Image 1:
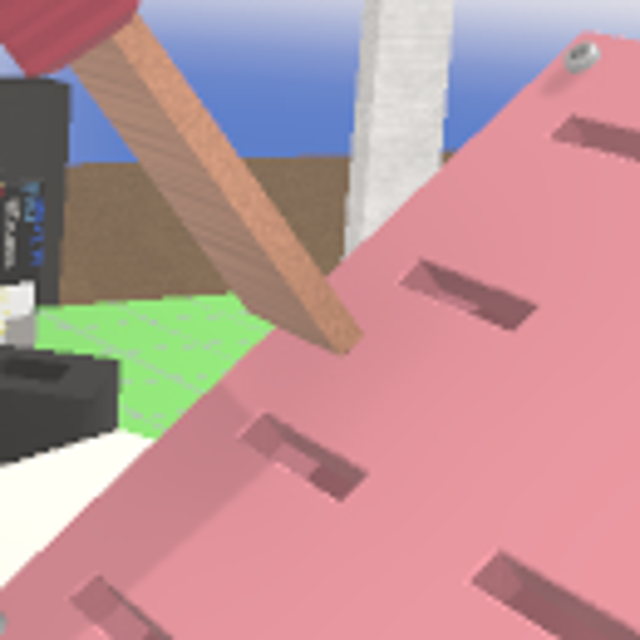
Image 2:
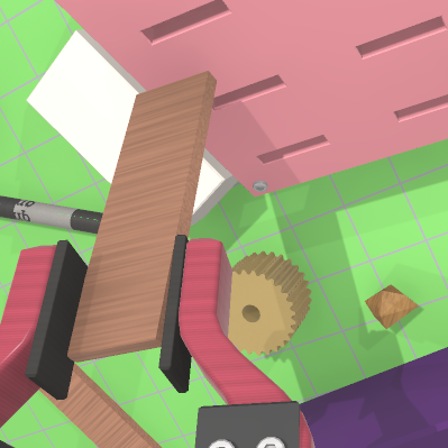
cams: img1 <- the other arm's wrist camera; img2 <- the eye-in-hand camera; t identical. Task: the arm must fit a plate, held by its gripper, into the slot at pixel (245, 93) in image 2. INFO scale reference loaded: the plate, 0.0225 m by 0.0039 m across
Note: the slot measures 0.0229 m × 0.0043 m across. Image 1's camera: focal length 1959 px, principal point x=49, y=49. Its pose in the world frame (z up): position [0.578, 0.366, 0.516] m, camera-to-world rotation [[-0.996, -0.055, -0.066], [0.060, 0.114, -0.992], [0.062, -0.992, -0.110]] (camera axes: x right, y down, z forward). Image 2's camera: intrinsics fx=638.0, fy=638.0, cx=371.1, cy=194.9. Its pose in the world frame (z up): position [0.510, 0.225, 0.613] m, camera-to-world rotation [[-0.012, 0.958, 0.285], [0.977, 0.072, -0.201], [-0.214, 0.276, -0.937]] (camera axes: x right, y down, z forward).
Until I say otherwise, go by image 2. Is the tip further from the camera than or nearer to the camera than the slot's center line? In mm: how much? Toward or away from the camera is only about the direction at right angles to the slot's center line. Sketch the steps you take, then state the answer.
Image 2: tip at x=176, y=87, slot at x=245, y=93
Image 1: tip at x=305, y=324, slot at x=298, y=453
Let g be the gap along the axis, d the offset away from image 2's camera, and s the offset to the right in image 2
s ≈ -17.9 mm
In image 2 it looks 0.3 mm out along the axis: 0.72 g + 0.7 d + 0.05 s = 0.3
In image 1 it looks 9.7 mm across the axis (right is positive): -0.9 d - 0.44 s = 9.7
Solving: g = 3.6 mm, d = -2.0 mm
Final answer: 2.0 mm nearer
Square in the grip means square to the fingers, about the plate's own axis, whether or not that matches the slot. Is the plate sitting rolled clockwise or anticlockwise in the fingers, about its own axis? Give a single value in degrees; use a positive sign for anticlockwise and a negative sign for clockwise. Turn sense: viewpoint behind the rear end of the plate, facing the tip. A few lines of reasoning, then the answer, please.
Across its tip, its midline runs from x=141, y=98 to x=212, y=75
Square in the fingers, that would run from x=133, y=87 to x=219, y=87
So it's rolled about 23° anticlockwise
Final answer: +23
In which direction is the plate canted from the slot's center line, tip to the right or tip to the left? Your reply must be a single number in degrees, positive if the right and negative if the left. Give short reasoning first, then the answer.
Tip at x=176, y=87
50 mm back along its center line: x=137, y=253
If it were straight, that would be at x=147, y=252
The difference has a component of 9.7 px to the left
At about 4.88 px/mm, that's 9.7 / 4.88 = 2.0 mm
Its rear end leans asin(2.0 / 50) = 2° that way, so its tip points to the right
Final answer: +2
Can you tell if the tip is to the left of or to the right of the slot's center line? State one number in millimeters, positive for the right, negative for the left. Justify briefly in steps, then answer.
Tip at x=176, y=87, slot at x=245, y=93
Gap along the axis ≈ 3.7 mm
Pushed straight in, it lands at x=178, y=77
Its miss has a component of 68.6 px to the left
Scale that way ≈ 3.84 px/mm
Offset = 68.6 / 3.84 = 17.9 mm
Final answer: -17.9
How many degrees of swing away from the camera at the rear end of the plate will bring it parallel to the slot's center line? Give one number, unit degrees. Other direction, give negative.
-1
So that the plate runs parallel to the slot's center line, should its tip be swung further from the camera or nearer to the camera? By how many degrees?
1° further
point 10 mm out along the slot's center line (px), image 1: x=253, y=391
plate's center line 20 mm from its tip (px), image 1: x=215, y=199
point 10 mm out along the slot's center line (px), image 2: x=242, y=121
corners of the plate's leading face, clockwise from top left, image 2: x=136, y=94, x=208, y=69, x=217, y=80, x=146, y=103
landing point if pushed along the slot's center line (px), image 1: x=320, y=346
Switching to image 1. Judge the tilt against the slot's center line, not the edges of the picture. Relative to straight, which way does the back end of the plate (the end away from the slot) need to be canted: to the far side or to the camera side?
Camera side
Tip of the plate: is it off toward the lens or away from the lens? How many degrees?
Toward the lens, 3°
